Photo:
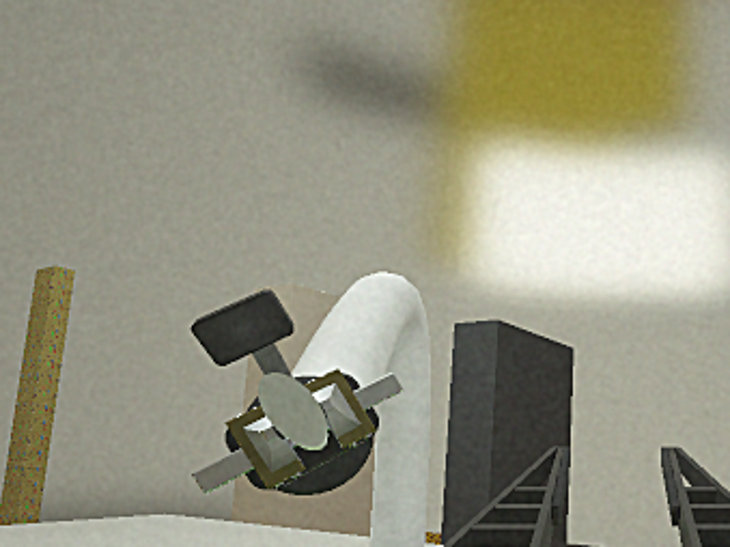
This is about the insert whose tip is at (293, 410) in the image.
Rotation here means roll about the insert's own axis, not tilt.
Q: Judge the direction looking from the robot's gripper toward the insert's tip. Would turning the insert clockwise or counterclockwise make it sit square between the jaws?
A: Counterclockwise
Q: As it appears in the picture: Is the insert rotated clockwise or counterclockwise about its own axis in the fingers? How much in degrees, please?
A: Counterclockwise, 5.3°
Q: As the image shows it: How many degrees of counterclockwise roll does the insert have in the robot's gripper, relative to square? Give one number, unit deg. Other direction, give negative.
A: 5.3
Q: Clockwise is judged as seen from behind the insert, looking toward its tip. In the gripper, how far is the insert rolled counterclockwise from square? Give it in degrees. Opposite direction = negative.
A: -5.3
